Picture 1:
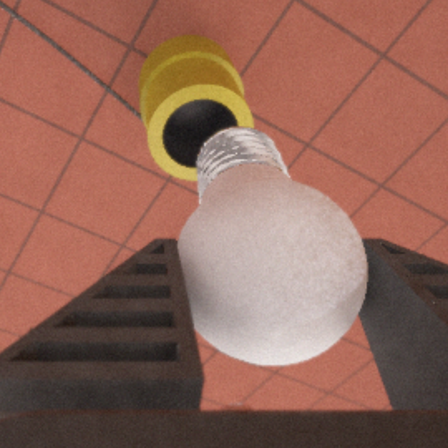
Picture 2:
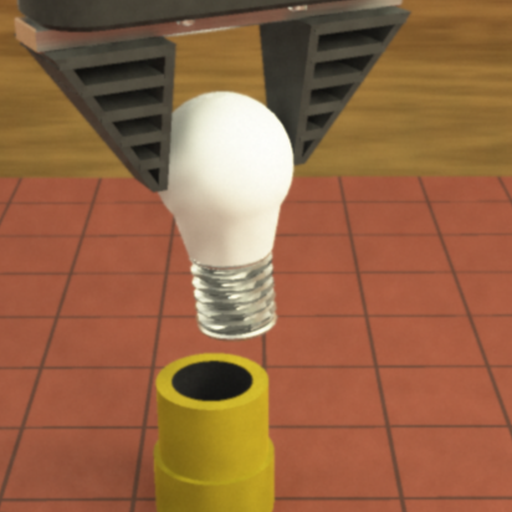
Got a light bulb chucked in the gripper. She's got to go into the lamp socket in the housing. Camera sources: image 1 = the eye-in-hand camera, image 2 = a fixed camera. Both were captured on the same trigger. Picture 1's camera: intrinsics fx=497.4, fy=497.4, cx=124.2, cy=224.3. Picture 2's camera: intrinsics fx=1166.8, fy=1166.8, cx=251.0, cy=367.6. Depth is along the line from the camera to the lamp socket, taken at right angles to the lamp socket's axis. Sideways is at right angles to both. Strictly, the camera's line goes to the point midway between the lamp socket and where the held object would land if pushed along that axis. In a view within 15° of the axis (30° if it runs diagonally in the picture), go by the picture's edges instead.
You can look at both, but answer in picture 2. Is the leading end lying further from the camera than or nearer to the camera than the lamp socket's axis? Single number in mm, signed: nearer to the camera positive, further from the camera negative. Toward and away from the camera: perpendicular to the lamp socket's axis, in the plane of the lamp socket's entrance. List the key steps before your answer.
Picture 2: leading end at (237, 323), lamp socket at (212, 380)
Picture 1: leading end at (236, 162), lamp socket at (200, 135)
Let g be the gap along the axis, d the offset away from picture 2's camera, and s the offset to the right in picture 2
s ≈ 8.3 mm
In picture 2 it looks 17.8 mm out along the axis: 0.87 g + 0.5 d - 0.01 s = 17.8
In picture 1 it looks 11.4 mm out along the axis: 0.46 g - 0.62 d + 0.63 s = 11.4
Solving: g = 18.4 mm, d = 3.7 mm
Answer: -3.7
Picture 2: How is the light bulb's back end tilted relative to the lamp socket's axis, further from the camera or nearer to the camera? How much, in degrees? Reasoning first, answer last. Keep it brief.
Leading end at (237, 323)
50 mm back along its center line: (223, 174)
If it were straight, that would be at (235, 174)
The difference has a component of 0.5 px further from the camera
At about 1.17 px/mm, that's 0.5 / 1.17 = 0.4 mm
Its back end leans asin(0.4 / 50) = 0° that way
Answer: 0 degrees
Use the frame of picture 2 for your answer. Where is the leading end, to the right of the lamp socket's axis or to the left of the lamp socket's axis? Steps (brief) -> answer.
Leading end at (237, 323), lamp socket at (212, 380)
Gap along the axis ≈ 18.4 mm
Pushed straight in, it lands at (237, 374)
Its miss has a component of 25.4 px to the right
Scale that way ≈ 3.08 px/mm
Offset = 25.4 / 3.08 = 8.2 mm
Answer: right
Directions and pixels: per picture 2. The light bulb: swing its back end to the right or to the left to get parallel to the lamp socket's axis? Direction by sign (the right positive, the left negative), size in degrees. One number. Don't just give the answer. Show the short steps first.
Leading end at (237, 323)
50 mm back along its center line: (223, 174)
If it were straight, that would be at (235, 174)
The difference has a component of 12.2 px to the left
At about 3.36 px/mm, that's 12.2 / 3.36 = 3.6 mm
Its back end leans asin(3.6 / 50) = 4° that way, so its leading end points to the right
Answer: 4
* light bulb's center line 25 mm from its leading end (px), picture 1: (247, 204)
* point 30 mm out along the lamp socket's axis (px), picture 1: (212, 181)
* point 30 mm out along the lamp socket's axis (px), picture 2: (210, 296)
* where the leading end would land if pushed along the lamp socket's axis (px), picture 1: (226, 136)
